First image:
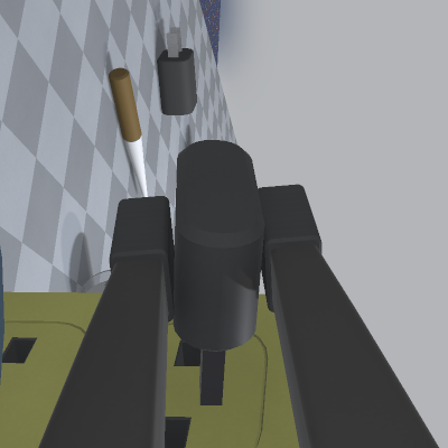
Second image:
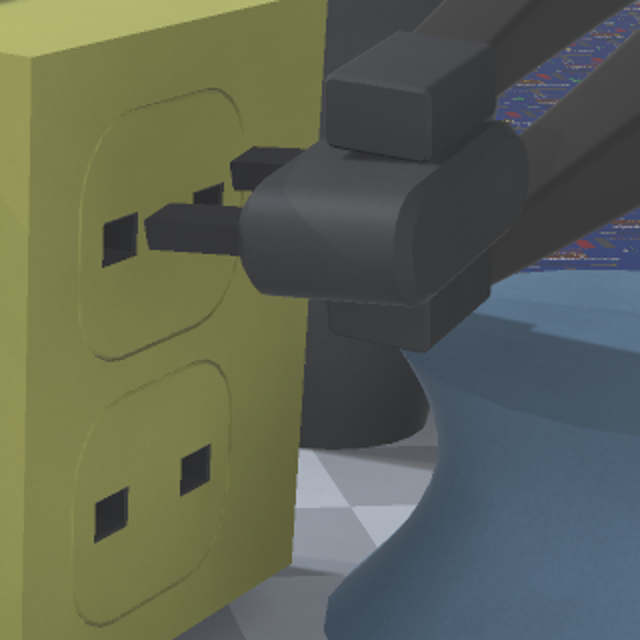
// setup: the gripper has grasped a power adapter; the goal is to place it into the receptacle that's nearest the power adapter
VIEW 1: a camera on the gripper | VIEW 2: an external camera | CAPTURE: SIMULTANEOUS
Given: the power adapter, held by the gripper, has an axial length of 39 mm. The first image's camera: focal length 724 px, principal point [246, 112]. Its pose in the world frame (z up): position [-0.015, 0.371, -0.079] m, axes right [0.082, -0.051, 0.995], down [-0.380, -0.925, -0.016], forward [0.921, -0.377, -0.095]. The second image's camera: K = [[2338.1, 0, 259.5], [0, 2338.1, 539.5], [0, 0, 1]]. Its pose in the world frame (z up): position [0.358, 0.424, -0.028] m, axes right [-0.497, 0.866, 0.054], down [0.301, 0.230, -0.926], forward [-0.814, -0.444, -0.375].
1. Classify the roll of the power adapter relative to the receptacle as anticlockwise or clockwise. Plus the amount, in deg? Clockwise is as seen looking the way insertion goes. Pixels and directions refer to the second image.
9° anticlockwise

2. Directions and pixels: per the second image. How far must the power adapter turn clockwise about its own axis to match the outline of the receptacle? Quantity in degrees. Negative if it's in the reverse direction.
9

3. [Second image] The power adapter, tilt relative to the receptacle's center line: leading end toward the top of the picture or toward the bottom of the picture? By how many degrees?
6° down

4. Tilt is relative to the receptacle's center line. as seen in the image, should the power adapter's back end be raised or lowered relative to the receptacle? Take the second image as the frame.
it should be lowered.

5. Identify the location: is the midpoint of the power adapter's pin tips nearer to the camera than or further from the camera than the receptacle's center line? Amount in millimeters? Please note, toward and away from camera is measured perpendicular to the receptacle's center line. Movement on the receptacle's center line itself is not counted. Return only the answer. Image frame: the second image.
4.4 mm nearer

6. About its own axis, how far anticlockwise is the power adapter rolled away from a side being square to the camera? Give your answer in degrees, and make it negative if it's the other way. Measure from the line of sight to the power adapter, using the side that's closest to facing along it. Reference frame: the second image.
21

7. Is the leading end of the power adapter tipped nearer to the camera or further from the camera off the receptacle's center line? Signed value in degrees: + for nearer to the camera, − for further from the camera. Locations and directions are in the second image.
-2

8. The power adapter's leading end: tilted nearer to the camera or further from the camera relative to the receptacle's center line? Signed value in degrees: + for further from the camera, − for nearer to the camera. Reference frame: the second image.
2
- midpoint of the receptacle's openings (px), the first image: [182, 390]
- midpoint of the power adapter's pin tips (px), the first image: [208, 353]
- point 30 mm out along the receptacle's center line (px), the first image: [168, 264]
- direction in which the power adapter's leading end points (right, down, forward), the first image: [-0.06, 0.92, 0.39]
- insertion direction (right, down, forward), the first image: [0.05, 0.92, 0.38]
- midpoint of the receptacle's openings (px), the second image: [165, 223]
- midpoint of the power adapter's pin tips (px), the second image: [199, 196]
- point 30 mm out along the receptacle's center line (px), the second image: [364, 263]
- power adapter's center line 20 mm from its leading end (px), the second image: [335, 204]
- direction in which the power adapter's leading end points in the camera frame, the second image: [-0.87, -0.12, 0.48]
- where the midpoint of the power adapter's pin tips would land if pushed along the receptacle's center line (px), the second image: [154, 187]
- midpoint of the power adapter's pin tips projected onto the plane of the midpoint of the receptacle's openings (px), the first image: [210, 380]

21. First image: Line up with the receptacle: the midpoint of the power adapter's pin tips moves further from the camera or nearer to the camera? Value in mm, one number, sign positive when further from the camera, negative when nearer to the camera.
-1.7

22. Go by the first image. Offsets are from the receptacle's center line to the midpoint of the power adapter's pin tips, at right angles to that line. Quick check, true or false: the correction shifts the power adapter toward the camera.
True

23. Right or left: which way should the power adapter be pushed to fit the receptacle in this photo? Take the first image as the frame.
It should be pushed to the left.
